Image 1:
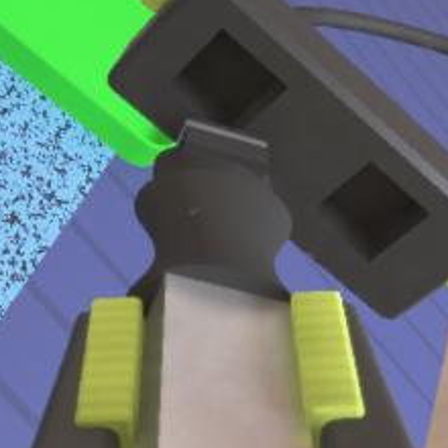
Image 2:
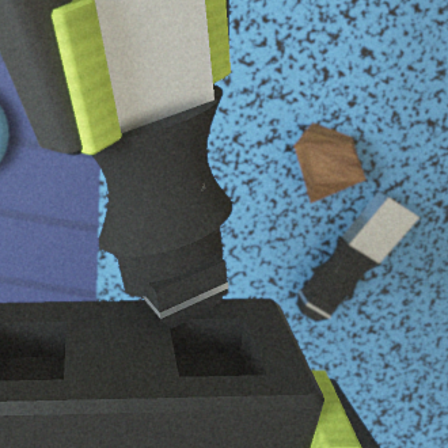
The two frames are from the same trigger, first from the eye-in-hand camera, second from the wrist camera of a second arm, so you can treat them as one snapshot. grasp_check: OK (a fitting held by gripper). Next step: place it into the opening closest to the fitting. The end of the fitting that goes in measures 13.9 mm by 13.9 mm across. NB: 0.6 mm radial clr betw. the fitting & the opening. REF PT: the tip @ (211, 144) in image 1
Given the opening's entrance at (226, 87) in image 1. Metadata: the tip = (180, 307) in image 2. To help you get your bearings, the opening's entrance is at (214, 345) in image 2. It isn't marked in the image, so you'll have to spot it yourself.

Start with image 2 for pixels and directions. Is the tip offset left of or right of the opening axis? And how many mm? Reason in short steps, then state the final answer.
Tip at (180, 307), opening at (214, 345)
Gap along the axis ≈ 1.8 mm
Pushed straight in, it lands at (179, 314)
Its miss has a component of 38.3 px left
Scale that way ≈ 5.38 px/mm
Offset = 38.3 / 5.38 = 7.1 mm
=> left, 7.1 mm
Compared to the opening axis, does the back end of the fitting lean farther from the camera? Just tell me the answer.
no
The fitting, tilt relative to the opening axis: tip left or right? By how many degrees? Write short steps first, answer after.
Tip at (180, 307)
50 mm back along its center line: (136, 46)
If it were straight, that would be at (204, 37)
The difference has a component of 64.5 px left
At about 6.86 px/mm, that's 64.5 / 6.86 = 9.4 mm
Its back end leans asin(9.4 / 50) = 11° that way, so its tip points right
=> right, 11 degrees
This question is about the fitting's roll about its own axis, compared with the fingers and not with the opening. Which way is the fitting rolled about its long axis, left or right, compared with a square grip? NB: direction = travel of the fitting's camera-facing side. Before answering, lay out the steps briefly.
Across its tip, its midline runs from (160, 315) to (199, 298)
Square in the fingers, that would run from (165, 319) to (194, 294)
So it's rolled about 21° left
=> left
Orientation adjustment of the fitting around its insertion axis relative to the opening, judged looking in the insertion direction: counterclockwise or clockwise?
clockwise
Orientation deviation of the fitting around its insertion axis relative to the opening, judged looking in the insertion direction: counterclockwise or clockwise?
counterclockwise
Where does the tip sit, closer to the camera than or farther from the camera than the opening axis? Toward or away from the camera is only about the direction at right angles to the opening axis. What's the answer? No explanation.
farther
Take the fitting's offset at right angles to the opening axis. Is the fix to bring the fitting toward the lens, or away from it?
Toward the lens, 7.6 mm.
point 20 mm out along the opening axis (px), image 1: (208, 141)
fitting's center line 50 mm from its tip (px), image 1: (218, 374)
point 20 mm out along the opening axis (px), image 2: (227, 253)
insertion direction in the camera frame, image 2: [0.00, 0.85, 0.53]
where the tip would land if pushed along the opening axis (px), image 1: (213, 139)
